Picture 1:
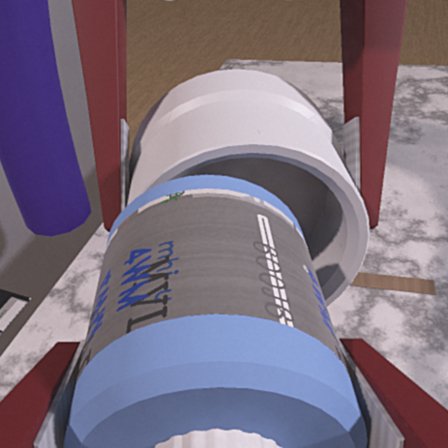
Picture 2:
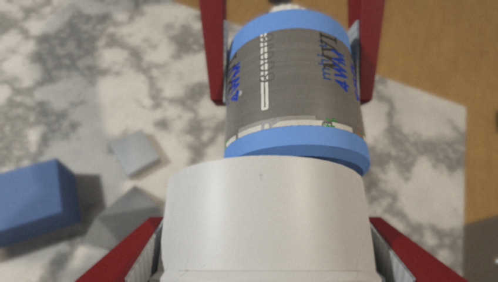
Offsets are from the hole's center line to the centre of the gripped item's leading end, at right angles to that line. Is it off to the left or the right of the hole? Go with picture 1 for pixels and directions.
left
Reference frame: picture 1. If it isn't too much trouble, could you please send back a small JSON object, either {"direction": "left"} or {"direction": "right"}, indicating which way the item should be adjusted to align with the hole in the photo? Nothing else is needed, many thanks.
{"direction": "right"}
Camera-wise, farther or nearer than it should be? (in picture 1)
Nearer
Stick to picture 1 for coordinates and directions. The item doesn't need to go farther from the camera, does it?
Yes, it does.
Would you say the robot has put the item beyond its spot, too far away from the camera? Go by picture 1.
No
